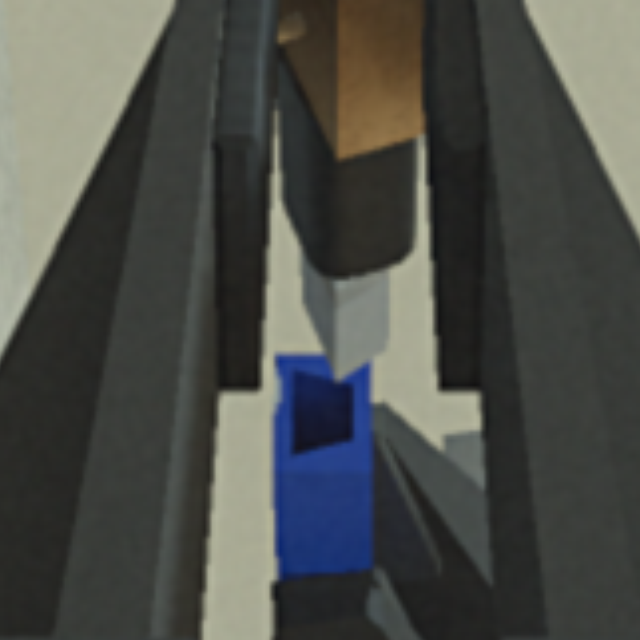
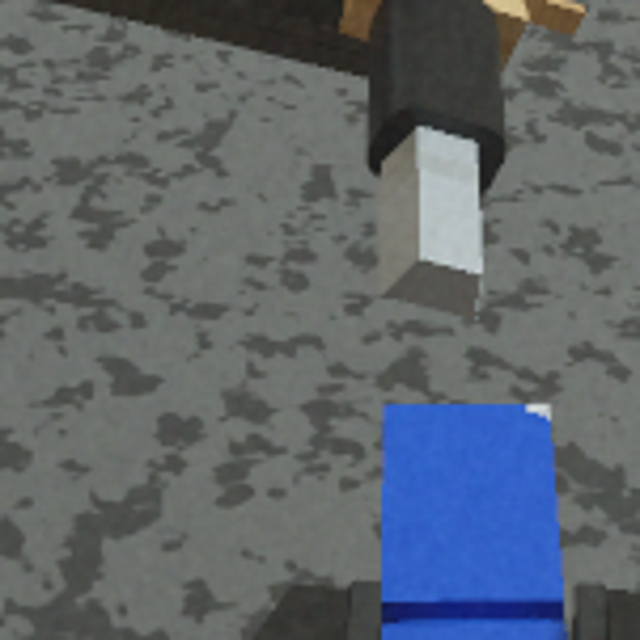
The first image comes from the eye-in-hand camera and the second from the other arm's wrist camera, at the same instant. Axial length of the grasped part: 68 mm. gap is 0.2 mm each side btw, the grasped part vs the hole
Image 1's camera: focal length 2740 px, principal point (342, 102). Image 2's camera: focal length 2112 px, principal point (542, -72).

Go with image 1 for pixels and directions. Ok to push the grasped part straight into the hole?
Not yet. Twist the grasped part 20° clockwise, as seen from its tail end. Move the grasped part 1.8 mm to the left and 1.4 mm further from the camera. Then push it straight in.
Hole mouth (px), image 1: (322, 412)
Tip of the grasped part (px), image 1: (347, 334)
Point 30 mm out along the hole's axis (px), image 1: (318, 152)
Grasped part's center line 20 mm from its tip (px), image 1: (347, 151)
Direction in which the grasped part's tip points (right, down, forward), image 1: [0.00, 0.63, 0.78]
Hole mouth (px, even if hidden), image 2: (465, 445)
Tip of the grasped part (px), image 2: (439, 287)
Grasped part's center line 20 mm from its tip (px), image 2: (435, 95)
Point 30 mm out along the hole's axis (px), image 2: (454, 131)
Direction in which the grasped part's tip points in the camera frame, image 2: [0.06, 0.55, -0.83]
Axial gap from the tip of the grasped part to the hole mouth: 11.9 mm
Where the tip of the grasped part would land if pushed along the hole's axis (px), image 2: (442, 424)
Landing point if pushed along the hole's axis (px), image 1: (348, 428)
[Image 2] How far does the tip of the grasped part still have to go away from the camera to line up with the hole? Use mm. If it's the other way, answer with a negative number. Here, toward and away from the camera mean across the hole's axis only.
1.8
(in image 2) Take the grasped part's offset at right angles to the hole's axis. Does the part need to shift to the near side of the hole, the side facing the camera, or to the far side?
far
